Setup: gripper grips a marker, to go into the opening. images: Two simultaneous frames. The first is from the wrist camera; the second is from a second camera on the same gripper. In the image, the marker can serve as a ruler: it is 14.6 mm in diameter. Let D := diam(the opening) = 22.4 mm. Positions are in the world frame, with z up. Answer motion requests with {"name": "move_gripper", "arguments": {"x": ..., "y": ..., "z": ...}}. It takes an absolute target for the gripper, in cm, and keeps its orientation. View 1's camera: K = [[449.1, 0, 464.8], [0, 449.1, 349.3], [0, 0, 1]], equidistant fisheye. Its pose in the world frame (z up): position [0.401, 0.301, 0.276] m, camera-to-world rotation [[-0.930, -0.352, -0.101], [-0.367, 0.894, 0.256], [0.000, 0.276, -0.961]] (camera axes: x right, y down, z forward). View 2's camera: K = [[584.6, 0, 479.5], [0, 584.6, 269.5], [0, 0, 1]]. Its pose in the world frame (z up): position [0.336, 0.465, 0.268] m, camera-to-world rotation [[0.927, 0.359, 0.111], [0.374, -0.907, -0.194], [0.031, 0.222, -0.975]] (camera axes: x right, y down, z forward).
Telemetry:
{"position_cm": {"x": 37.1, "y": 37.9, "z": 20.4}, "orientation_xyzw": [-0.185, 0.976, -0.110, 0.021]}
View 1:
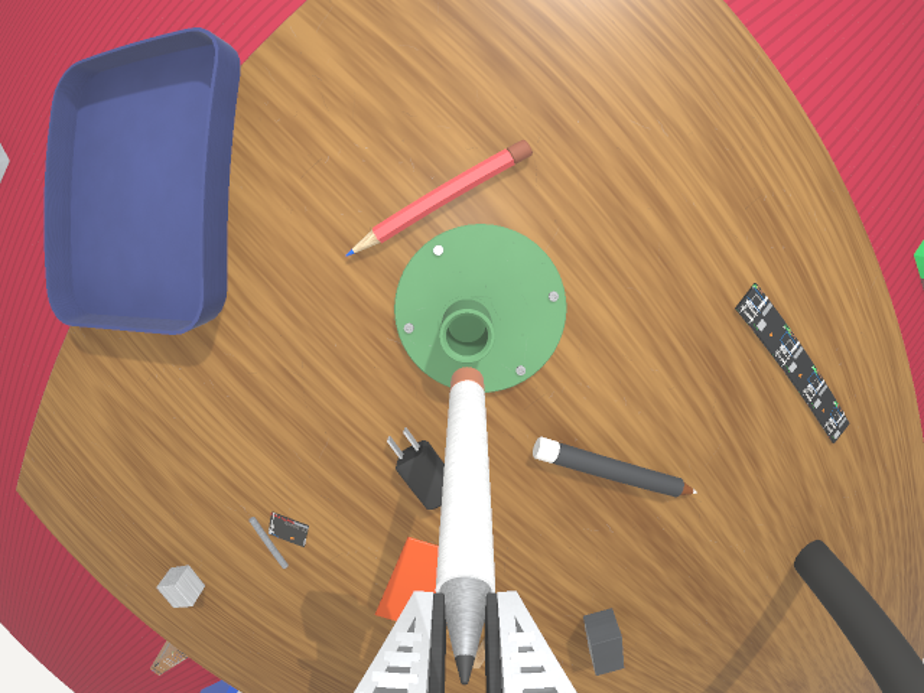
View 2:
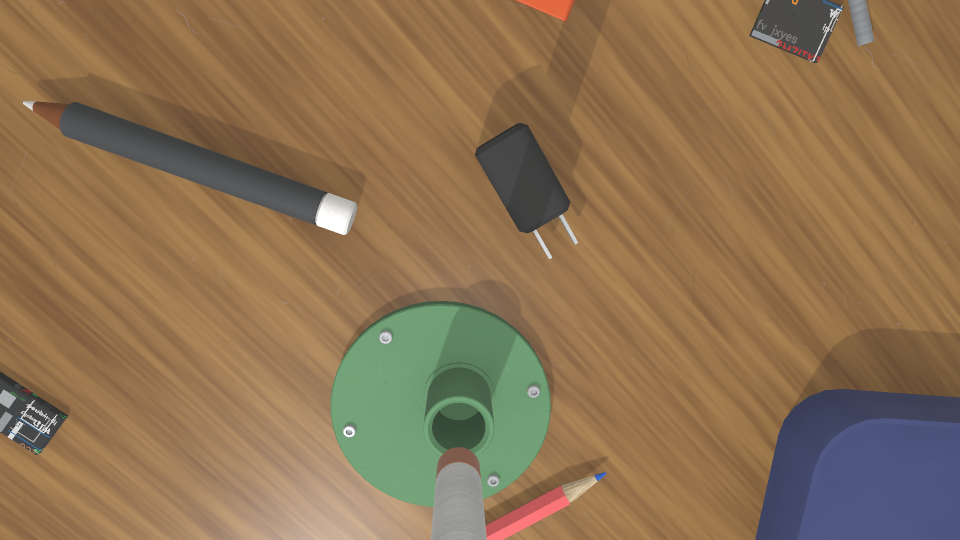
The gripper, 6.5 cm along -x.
{"name": "move_gripper", "arguments": {"x": 30.6, "y": 37.9, "z": 20.4}}
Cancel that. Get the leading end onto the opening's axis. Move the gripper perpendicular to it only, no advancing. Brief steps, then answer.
Now at {"x": 37.1, "y": 37.9, "z": 20.4}
Move by {"x": 0.3, "y": -0.8, "z": 0.0}
x: 37.1 + 0.3 = 37.4
y: 37.9 - 0.8 = 37.1
z: 20.4 + 0.0 = 20.4
=> {"name": "move_gripper", "arguments": {"x": 37.4, "y": 37.1, "z": 20.4}}
